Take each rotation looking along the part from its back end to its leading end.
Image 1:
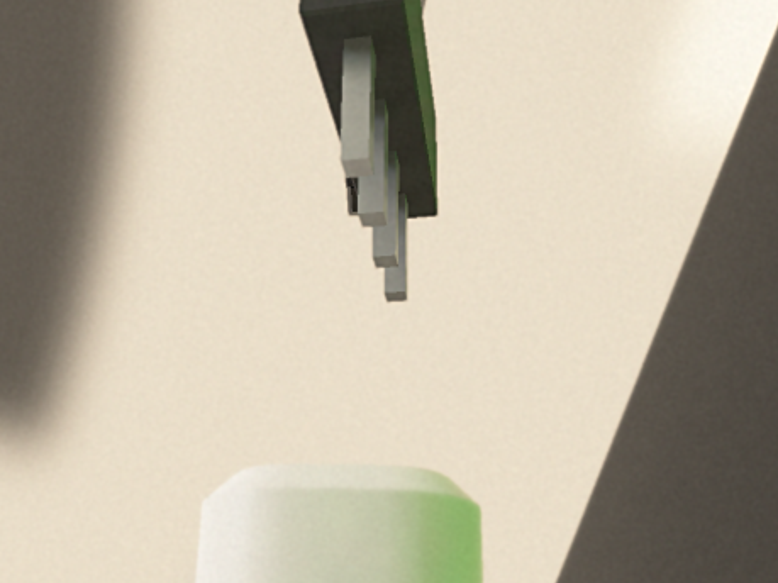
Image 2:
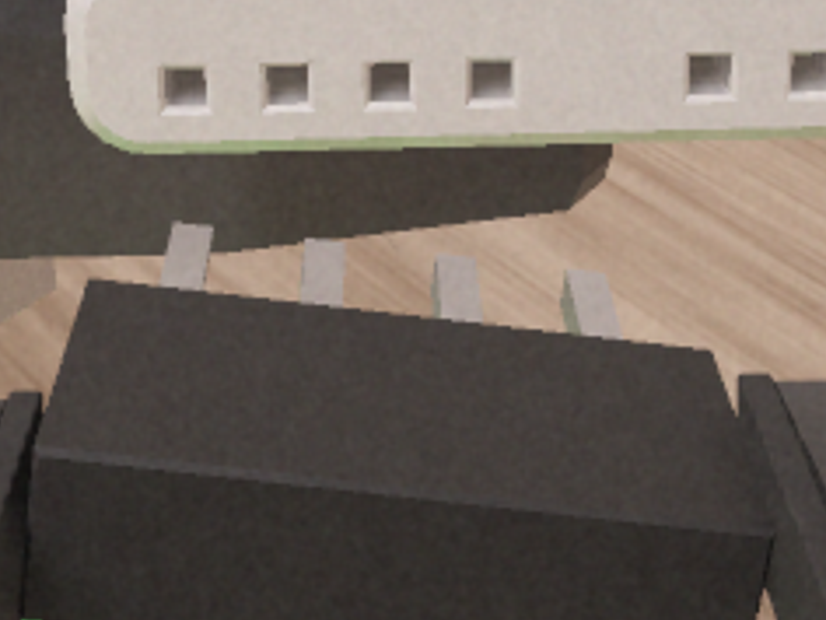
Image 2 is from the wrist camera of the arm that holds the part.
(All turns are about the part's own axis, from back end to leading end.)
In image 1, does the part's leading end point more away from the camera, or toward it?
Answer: toward
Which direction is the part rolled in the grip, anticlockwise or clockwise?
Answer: clockwise
